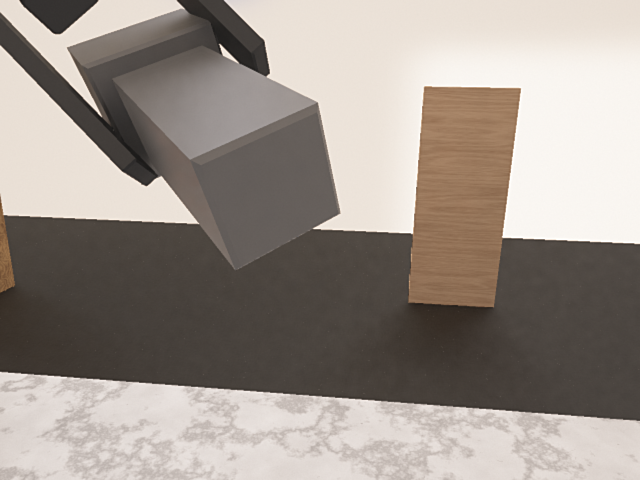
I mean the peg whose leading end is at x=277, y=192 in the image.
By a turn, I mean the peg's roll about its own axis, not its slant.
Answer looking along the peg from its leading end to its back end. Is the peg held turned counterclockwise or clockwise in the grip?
Clockwise

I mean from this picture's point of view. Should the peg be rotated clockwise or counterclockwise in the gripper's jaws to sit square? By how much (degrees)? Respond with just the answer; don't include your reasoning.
Counterclockwise, 20 degrees
